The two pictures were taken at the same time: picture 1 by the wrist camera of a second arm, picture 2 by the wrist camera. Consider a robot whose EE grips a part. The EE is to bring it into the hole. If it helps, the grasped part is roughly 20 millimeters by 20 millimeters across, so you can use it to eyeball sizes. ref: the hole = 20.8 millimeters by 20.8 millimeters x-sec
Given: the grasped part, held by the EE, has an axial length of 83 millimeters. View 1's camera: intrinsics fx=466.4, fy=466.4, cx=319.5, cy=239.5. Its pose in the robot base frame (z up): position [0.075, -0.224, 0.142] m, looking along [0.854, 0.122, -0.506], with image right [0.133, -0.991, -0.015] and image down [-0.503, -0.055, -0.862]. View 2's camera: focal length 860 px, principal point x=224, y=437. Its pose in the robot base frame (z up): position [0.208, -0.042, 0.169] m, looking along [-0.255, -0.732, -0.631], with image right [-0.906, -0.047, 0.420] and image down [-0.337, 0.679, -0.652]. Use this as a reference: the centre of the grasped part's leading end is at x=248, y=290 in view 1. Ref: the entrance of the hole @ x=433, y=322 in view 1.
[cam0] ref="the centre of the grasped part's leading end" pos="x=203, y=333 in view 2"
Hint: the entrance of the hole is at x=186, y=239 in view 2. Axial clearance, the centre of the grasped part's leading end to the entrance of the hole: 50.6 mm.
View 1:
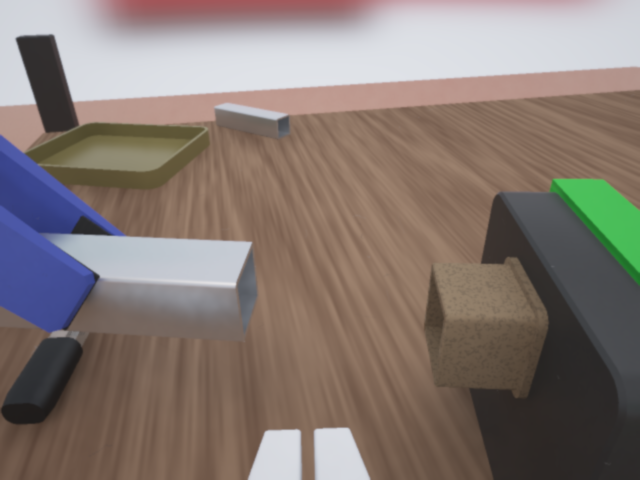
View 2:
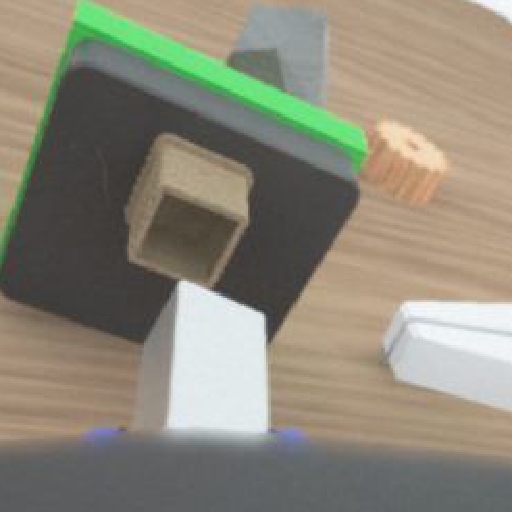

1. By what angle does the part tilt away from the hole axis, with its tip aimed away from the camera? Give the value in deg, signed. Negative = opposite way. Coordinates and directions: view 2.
1

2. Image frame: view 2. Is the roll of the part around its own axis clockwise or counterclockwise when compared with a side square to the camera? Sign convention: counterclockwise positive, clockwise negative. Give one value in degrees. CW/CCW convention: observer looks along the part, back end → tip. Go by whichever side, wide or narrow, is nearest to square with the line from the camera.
-24

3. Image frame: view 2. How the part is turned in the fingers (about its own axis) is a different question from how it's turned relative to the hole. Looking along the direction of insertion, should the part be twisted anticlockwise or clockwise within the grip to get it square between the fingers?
anticlockwise

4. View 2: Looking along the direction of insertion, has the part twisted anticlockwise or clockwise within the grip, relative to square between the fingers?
clockwise

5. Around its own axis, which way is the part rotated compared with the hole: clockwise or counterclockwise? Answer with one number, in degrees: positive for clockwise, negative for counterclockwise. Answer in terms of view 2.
2

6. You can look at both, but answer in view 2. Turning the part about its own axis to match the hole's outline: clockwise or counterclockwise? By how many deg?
2° counterclockwise

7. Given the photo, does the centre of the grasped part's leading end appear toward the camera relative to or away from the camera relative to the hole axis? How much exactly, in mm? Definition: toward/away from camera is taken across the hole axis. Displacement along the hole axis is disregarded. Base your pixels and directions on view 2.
8.6 mm toward

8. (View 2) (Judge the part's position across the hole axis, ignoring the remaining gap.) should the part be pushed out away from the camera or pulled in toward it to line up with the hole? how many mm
pushed out away from the camera, 8.6 mm

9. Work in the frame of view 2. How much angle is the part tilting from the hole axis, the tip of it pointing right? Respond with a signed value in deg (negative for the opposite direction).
1
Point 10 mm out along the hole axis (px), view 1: x=396, y=321
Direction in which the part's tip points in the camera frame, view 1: [1.00, 0.04, -0.09]
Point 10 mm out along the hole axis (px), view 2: x=186, y=261
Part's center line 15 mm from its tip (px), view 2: x=201, y=378
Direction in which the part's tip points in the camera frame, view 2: [0.01, -0.69, 0.73]
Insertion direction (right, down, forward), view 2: [-0.01, -0.70, 0.71]
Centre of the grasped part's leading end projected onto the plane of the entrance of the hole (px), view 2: x=204, y=210
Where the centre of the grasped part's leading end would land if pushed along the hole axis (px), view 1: x=437, y=296

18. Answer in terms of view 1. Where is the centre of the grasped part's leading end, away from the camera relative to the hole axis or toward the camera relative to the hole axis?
Toward

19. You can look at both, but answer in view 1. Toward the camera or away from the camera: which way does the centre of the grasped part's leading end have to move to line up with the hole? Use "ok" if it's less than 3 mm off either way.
Away
